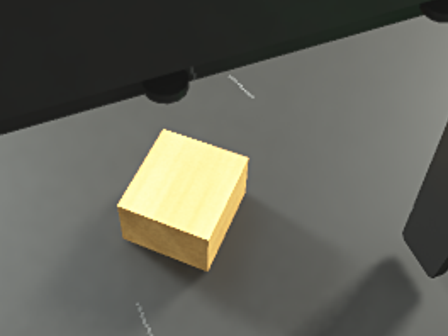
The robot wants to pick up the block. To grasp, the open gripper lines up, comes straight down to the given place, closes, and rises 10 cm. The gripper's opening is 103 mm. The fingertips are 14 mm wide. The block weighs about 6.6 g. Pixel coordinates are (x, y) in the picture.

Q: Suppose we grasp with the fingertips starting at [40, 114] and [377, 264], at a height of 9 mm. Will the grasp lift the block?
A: Yes
